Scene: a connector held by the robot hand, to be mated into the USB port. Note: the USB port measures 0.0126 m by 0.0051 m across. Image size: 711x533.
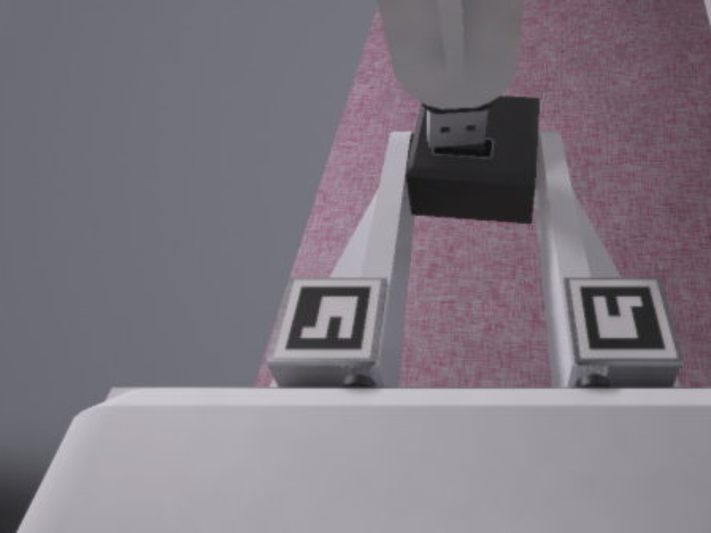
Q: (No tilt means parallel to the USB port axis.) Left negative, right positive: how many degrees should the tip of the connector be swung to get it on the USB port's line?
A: 4°
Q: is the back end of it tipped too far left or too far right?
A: right
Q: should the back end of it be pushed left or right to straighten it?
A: left
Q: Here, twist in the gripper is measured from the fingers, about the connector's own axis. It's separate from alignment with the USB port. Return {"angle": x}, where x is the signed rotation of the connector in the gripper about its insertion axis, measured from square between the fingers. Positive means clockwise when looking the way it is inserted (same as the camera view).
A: {"angle": -6}
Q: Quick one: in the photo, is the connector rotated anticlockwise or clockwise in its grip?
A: It's rotated anticlockwise in its grip.
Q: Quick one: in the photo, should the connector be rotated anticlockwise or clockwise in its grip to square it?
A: It should be rotated clockwise in its grip.
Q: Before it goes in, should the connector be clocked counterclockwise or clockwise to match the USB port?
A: clockwise
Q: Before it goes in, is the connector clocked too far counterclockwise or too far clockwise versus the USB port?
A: counterclockwise
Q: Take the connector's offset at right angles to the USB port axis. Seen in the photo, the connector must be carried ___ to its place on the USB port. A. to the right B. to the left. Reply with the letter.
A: A
